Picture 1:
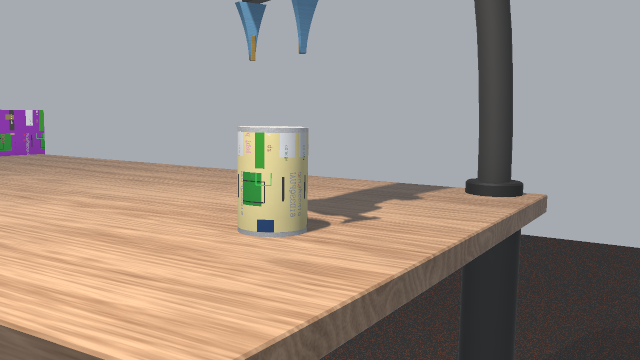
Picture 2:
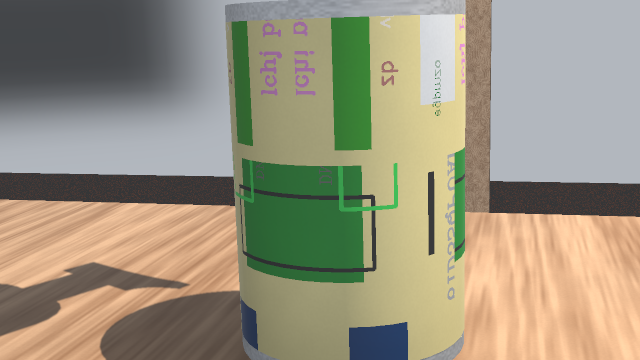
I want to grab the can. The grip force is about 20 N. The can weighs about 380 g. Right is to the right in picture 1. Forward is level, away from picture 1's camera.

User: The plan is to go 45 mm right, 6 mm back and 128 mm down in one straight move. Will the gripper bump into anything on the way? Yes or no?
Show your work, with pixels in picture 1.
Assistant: Path of the gripper's tip: (275, 57) to (315, 176)
Height above the table: 184 mm to 56 mm
Nothing is in the way.
Answer: No
